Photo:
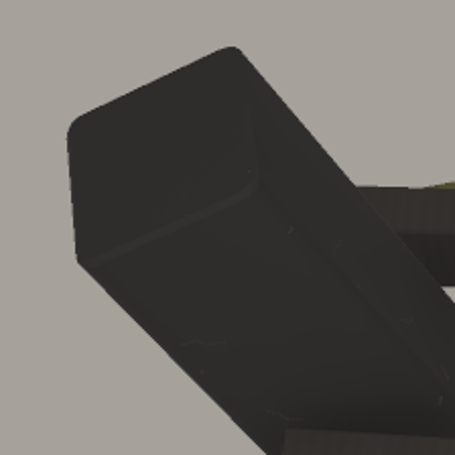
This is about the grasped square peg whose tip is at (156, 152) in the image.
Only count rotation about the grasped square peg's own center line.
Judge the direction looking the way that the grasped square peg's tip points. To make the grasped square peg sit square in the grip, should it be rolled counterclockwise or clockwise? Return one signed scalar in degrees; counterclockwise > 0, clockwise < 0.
18
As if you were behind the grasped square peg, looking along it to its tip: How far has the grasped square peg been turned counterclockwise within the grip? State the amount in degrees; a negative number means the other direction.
-18
